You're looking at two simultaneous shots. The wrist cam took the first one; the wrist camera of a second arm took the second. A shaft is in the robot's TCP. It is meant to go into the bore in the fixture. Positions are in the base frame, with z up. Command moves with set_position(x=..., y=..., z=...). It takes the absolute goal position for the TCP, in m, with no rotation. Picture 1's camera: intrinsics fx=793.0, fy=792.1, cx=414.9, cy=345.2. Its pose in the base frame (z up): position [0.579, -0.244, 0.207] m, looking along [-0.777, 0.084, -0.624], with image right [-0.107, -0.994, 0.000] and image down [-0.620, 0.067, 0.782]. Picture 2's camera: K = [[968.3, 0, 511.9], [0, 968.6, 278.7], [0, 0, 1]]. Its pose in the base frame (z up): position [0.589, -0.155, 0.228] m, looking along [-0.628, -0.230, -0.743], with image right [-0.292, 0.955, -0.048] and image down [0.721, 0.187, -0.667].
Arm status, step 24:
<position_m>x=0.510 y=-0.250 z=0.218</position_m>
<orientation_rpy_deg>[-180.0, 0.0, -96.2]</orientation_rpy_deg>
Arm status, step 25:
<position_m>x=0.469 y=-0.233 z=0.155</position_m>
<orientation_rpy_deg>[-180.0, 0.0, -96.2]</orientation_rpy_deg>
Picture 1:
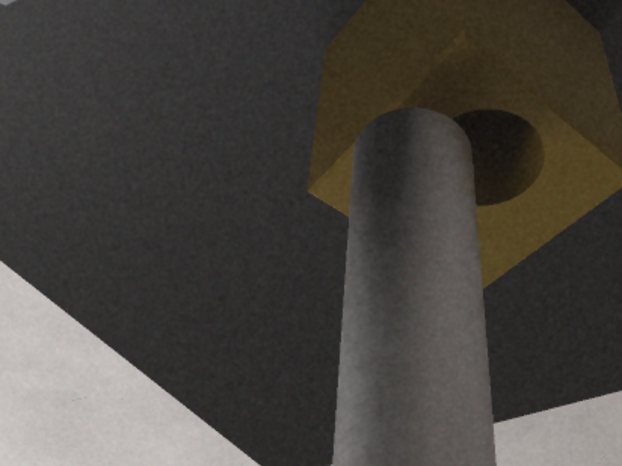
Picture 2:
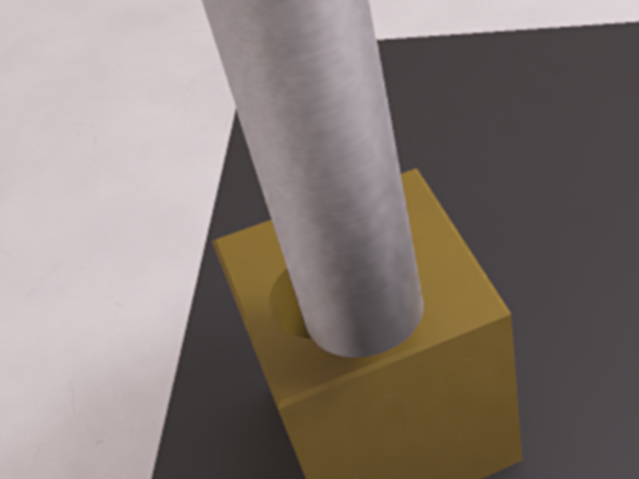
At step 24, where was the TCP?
x=0.510 y=-0.250 z=0.218

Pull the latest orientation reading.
[-180.0, 0.0, -96.2]
